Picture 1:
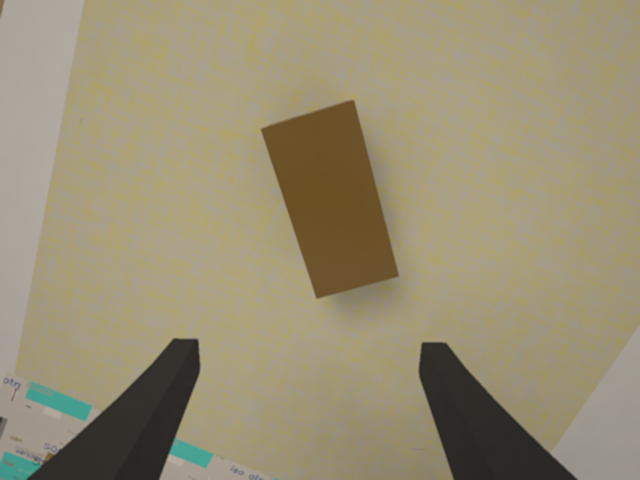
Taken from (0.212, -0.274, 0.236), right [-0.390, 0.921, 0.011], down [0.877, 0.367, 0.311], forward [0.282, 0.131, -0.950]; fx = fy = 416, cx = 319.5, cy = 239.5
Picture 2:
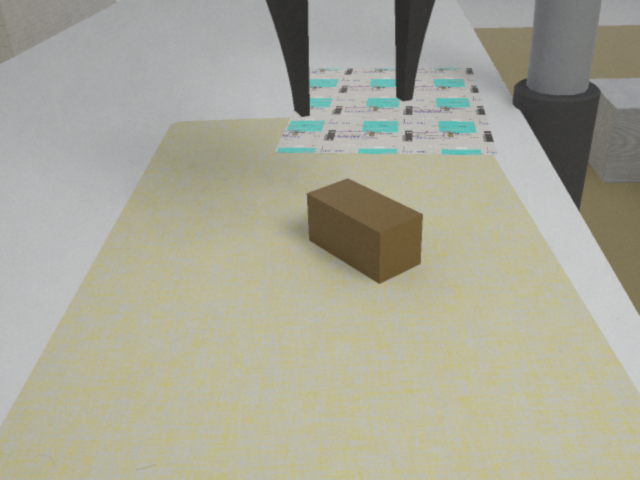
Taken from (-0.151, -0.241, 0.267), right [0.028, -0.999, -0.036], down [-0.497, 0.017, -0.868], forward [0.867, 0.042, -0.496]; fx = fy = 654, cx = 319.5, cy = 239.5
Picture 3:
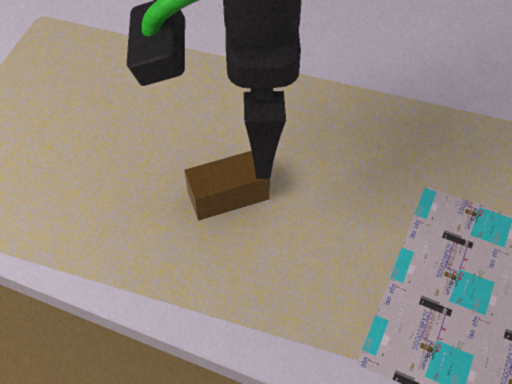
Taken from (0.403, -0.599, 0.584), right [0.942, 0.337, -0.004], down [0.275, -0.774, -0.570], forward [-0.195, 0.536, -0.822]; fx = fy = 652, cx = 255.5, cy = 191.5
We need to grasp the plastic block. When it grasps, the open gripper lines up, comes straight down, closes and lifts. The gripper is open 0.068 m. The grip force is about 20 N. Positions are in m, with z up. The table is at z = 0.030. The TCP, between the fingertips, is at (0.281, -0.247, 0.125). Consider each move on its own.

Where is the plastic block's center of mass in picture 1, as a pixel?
(332, 197)

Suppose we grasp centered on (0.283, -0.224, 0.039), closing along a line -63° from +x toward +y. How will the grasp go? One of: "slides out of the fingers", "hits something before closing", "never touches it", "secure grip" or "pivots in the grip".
slides out of the fingers

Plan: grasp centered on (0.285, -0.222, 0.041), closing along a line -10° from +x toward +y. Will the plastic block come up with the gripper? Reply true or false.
false

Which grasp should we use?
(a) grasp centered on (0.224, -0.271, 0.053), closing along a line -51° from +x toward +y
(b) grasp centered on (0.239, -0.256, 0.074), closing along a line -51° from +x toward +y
(a)

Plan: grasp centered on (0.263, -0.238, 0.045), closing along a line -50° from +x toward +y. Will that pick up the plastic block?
Yes

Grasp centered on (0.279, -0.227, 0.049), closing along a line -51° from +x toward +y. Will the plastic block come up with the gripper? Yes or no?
Yes

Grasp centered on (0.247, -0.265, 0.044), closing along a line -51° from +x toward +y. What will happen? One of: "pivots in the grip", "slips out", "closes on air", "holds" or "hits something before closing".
holds
